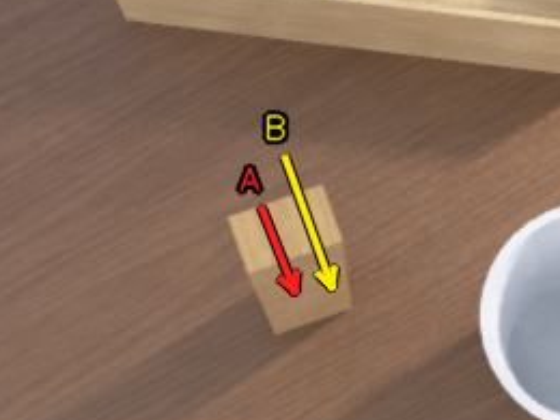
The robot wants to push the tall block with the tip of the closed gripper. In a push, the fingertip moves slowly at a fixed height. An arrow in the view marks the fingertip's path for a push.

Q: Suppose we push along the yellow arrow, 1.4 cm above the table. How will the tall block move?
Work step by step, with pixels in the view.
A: The push goes from (285, 157) to (331, 286).
In the view, it goes mostly down.
The center of mass is at (296, 267). Projected to the push's height, it's at (303, 290).
The push's line passes right of the center of mass.
Pushing down, right of the center of mass, turns it clockwise.
Answer: It slides, and turns clockwise by about 45° (seen from above).
